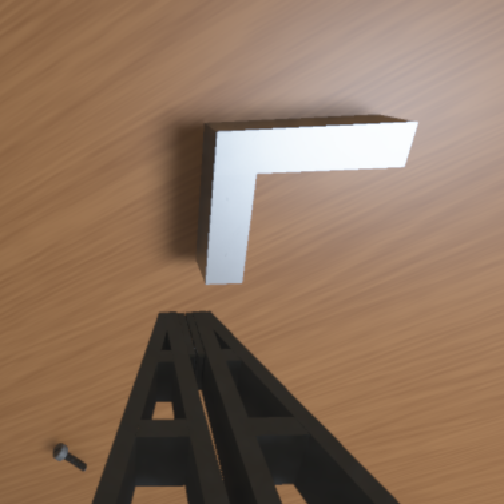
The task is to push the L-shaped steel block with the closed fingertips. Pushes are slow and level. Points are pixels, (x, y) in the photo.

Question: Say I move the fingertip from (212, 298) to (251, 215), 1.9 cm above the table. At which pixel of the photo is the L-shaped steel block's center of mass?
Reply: (265, 177)

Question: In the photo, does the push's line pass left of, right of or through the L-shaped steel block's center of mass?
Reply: Through it

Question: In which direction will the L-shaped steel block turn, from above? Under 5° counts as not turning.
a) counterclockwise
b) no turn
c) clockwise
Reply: b
